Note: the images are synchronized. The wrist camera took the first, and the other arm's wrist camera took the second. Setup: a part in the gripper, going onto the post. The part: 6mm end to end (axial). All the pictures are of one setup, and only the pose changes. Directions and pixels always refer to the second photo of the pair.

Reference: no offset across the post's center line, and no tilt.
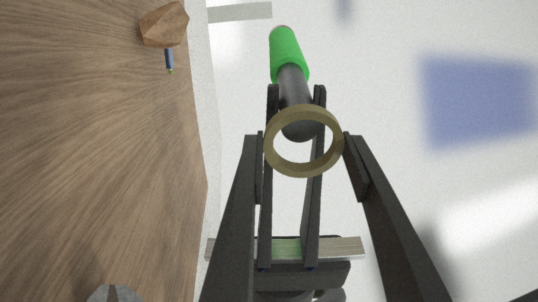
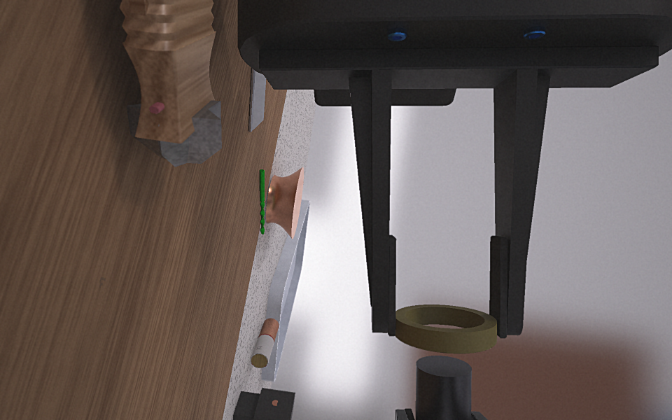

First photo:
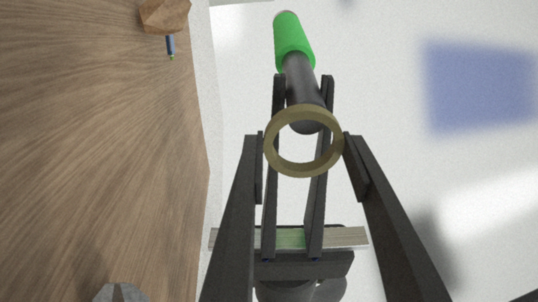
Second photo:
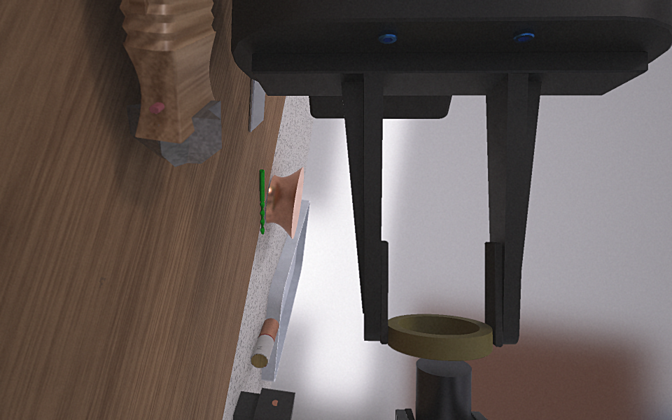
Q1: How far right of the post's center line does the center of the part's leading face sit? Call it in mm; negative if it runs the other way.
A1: -1.7
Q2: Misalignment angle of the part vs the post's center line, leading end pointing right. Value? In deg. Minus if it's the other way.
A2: +0.5
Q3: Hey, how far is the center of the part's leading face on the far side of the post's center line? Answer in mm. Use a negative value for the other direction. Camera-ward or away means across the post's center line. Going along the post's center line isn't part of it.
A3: -4.6
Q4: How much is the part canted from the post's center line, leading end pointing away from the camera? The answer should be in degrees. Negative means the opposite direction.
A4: -3.5
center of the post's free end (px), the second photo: x=443, y=365
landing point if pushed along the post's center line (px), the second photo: x=437, y=370
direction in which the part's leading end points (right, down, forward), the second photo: [-0.01, 1.00, -0.04]

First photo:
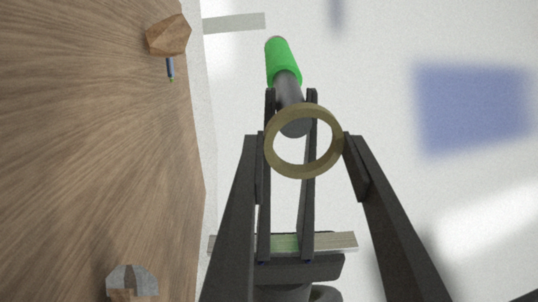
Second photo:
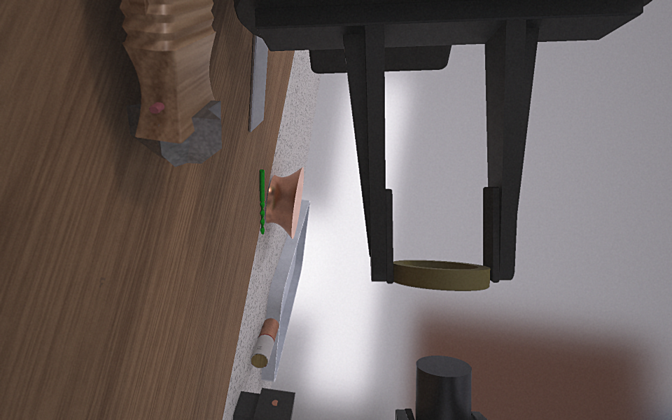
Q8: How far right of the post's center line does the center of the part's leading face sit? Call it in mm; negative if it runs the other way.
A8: -1.5
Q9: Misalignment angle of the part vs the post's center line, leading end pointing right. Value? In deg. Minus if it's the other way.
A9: -1.1
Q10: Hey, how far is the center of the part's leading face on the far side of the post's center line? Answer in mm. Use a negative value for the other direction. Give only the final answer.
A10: +6.2
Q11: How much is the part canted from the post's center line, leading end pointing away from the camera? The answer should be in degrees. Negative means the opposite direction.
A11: -3.0
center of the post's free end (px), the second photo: x=443, y=365
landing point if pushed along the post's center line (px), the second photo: x=438, y=357
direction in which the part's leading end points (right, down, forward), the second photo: [-0.04, 1.00, -0.03]
